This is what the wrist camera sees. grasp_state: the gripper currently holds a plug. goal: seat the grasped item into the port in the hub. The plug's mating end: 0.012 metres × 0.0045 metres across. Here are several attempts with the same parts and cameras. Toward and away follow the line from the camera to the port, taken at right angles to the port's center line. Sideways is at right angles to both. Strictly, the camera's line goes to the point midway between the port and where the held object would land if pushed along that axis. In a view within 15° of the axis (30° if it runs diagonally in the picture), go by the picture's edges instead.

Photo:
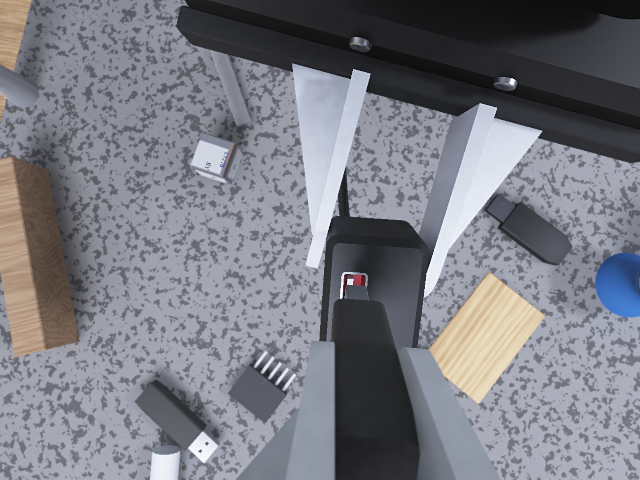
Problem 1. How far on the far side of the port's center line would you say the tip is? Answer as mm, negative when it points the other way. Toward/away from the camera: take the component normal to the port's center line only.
0.0
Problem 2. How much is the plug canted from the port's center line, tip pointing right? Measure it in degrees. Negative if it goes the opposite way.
0.0
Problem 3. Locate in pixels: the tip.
(353, 311)
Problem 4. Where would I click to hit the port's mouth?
(352, 300)
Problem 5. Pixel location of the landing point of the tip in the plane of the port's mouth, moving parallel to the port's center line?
(352, 300)
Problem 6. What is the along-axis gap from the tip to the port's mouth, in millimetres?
6.4 mm

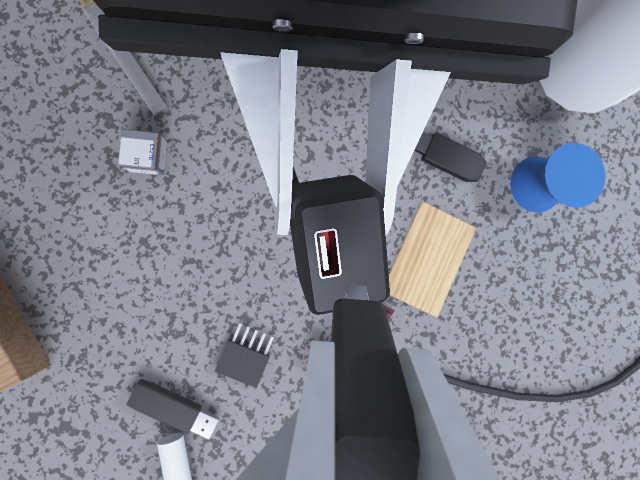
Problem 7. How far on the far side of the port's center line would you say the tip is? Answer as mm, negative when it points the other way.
4.5
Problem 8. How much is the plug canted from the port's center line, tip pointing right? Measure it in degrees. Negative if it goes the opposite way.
8.7
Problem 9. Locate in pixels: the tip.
(353, 311)
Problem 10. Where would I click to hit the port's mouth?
(328, 254)
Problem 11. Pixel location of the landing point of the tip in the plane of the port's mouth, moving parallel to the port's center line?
(331, 270)
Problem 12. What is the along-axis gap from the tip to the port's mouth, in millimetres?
24.1 mm

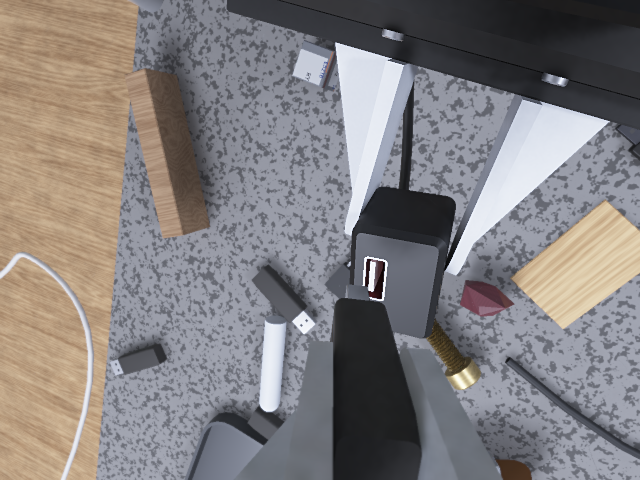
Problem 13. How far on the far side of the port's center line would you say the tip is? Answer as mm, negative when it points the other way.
-5.9
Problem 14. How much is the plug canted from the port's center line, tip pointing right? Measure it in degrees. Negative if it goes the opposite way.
-11.3
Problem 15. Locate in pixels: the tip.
(353, 311)
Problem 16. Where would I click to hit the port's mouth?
(374, 279)
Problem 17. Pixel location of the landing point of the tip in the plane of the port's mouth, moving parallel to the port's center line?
(376, 260)
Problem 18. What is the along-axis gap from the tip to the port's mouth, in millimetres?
20.2 mm

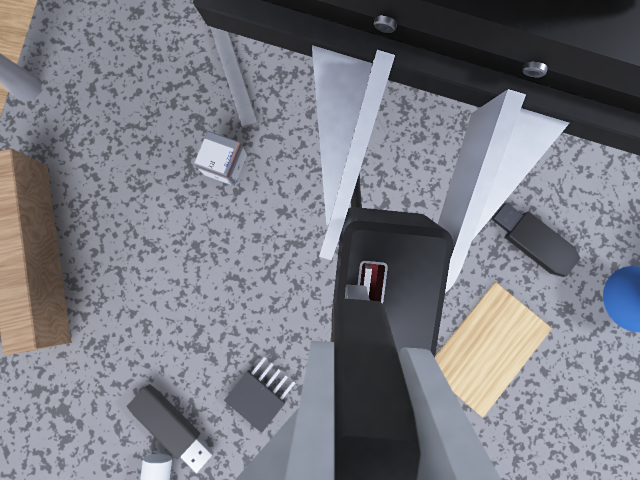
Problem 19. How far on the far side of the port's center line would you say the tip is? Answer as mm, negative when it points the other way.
3.3
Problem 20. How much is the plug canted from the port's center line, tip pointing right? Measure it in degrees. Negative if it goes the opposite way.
0.7
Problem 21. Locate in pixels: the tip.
(353, 311)
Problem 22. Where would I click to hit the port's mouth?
(370, 291)
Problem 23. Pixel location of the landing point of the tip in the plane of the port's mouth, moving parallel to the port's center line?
(353, 309)
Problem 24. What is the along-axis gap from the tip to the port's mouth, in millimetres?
1.2 mm
